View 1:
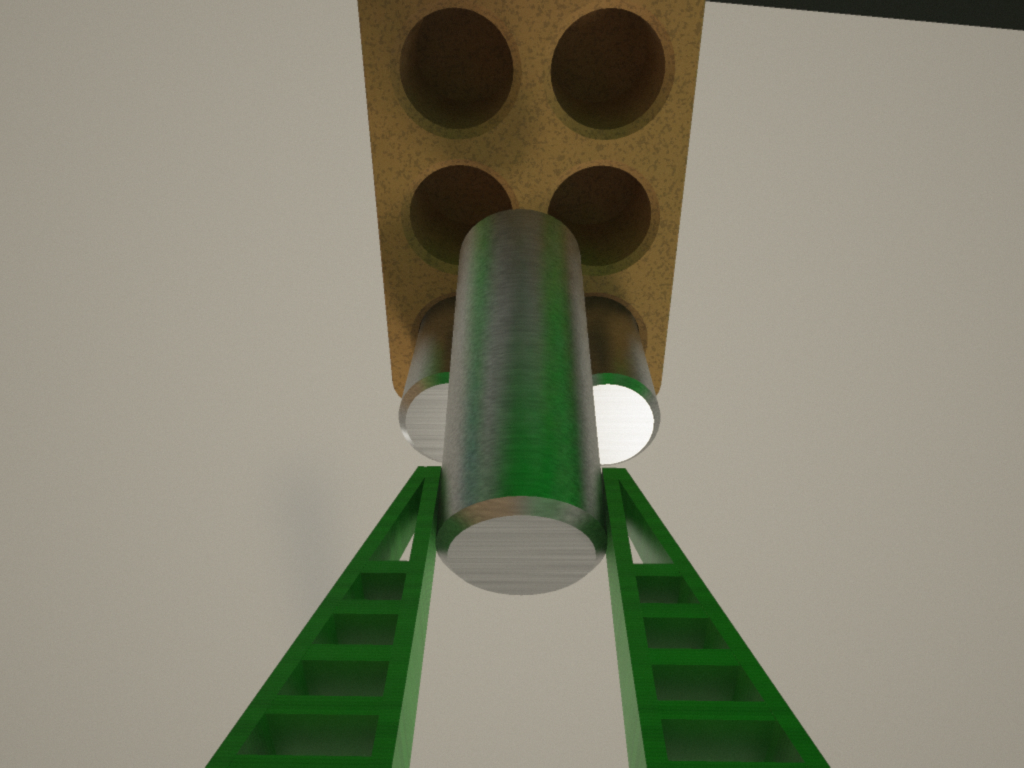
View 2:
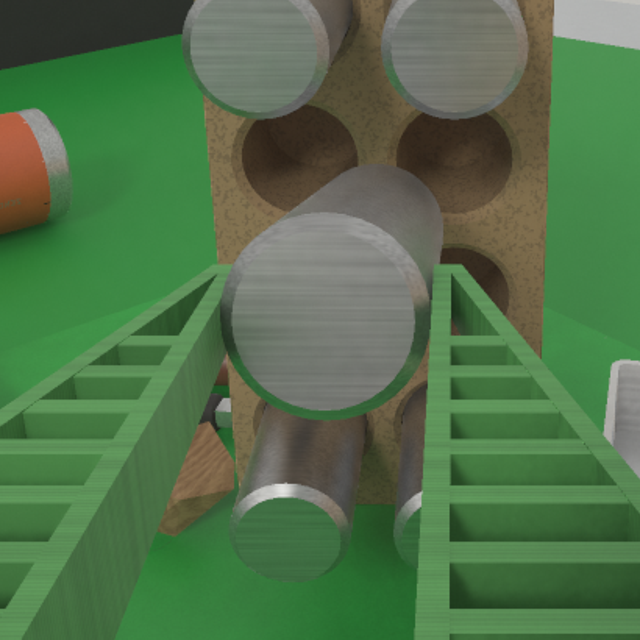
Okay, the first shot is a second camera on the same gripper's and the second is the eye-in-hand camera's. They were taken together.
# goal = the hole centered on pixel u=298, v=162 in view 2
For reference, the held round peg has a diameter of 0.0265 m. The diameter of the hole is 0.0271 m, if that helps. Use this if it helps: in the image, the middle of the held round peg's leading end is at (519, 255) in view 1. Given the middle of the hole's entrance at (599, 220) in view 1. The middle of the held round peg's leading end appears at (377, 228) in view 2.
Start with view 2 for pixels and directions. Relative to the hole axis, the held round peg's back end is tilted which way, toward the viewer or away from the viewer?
toward
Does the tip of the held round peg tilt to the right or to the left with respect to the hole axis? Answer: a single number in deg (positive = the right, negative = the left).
5
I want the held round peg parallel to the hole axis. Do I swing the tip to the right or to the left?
left
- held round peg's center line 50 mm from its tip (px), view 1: (520, 425)
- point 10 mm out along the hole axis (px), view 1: (602, 233)
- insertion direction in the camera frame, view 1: [0.02, -0.51, 0.86]
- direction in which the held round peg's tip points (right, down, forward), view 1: [0.00, -0.72, 0.70]
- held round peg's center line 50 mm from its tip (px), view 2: (348, 278)
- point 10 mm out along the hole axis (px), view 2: (292, 177)
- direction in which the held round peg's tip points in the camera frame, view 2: [0.01, -0.09, 1.00]
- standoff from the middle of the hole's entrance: 31.8 mm
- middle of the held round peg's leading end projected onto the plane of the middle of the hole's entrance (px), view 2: (387, 174)
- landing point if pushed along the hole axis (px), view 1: (520, 209)
